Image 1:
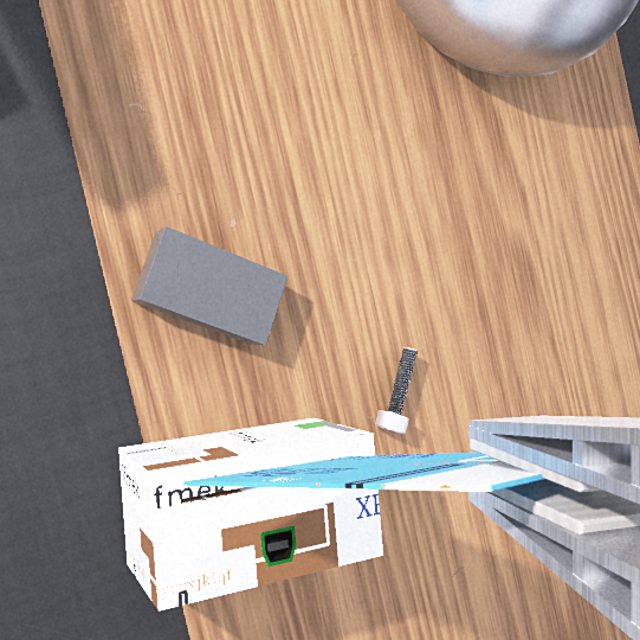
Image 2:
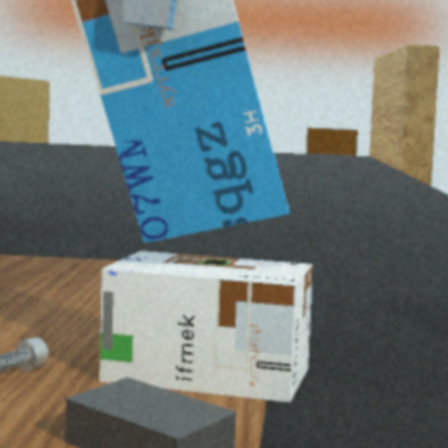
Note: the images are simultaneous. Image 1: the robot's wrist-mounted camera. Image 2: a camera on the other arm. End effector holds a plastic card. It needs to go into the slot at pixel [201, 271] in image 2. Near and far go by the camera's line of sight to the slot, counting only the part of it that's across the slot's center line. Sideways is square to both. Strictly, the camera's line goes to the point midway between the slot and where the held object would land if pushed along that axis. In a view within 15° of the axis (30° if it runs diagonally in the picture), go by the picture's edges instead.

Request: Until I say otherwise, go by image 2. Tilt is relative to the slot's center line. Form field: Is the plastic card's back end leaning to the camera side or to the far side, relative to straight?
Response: The back end leans 3° to the camera side.
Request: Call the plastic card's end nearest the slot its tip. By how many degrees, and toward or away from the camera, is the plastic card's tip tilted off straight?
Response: 3 degrees, away from the camera.
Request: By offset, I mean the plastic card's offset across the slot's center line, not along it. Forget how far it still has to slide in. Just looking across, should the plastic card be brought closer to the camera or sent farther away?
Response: farther away
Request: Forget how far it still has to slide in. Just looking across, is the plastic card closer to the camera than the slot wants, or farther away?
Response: closer
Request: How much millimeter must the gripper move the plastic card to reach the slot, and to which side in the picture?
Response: 4.2 mm to the left
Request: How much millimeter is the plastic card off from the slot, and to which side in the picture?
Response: 4.2 mm to the right
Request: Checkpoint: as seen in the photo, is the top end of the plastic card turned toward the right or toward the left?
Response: left
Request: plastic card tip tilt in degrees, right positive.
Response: 17
